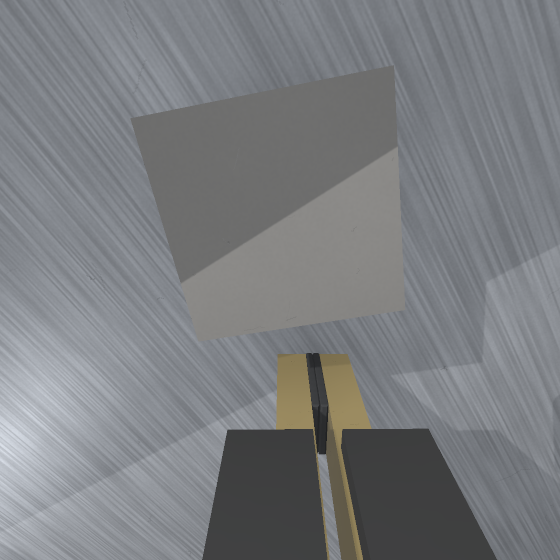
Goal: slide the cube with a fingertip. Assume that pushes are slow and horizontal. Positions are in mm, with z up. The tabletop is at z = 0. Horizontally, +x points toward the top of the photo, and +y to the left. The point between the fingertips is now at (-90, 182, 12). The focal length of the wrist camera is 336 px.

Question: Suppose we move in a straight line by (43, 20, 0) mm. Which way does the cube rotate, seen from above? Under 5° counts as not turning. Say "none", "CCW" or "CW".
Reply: CW

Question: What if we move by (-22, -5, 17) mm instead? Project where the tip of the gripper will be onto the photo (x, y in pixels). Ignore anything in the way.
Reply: (327, 463)

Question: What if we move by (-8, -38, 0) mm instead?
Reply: (417, 392)

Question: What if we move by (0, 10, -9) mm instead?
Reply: (282, 360)
